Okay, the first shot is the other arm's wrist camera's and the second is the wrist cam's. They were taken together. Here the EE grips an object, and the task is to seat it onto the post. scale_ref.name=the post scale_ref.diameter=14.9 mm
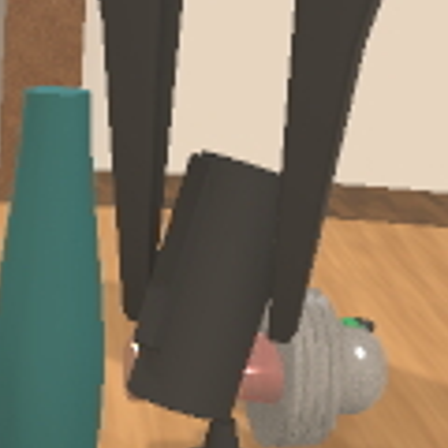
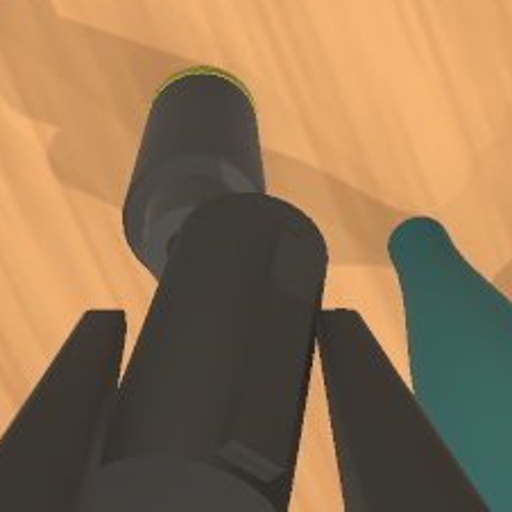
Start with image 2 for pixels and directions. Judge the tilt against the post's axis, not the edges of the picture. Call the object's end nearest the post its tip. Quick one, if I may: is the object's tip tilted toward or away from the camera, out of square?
Toward

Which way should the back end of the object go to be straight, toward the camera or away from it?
Toward the camera, by 14°.

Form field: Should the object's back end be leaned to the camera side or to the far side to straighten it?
The back end should be leaned 14° to the camera side.

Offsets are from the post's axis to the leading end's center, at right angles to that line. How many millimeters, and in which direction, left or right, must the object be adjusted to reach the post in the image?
7 mm, left

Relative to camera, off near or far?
Near

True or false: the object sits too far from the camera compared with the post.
False

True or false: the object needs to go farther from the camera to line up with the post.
True

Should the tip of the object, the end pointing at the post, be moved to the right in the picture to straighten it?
No

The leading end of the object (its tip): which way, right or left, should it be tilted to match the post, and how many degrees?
Left, 10°

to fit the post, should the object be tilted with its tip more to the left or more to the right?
left
